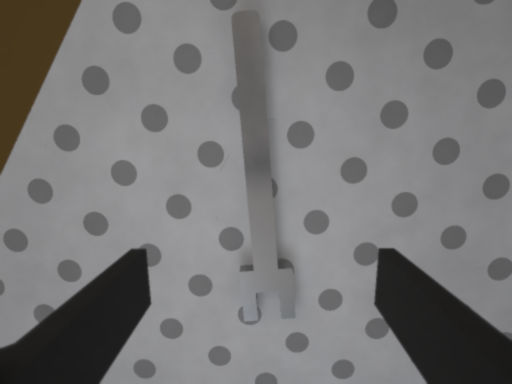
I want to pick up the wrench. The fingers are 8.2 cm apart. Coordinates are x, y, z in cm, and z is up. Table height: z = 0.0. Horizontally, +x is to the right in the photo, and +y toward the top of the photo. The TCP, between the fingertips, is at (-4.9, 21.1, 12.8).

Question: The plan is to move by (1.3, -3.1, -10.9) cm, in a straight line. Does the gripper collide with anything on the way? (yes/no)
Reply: no

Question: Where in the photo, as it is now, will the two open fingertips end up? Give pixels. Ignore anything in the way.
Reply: (224, 243) and (333, 243)

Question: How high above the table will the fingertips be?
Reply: 1.9 cm

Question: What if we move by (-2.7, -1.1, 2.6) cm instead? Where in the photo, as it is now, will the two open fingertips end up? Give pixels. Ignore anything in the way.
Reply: (24, 356) and (313, 358)

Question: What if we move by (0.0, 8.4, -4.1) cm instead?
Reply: (170, 59) and (355, 57)

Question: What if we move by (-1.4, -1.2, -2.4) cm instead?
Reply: (142, 275) and (322, 275)

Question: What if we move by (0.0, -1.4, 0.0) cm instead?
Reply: (151, 312) and (373, 312)
